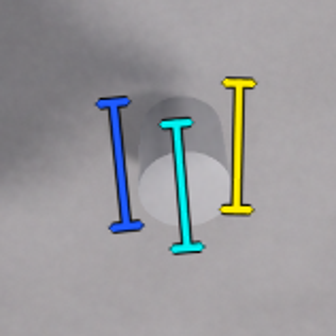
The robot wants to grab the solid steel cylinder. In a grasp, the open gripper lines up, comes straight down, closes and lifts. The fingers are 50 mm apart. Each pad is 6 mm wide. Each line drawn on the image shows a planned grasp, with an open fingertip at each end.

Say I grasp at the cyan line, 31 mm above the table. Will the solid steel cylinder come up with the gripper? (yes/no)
yes
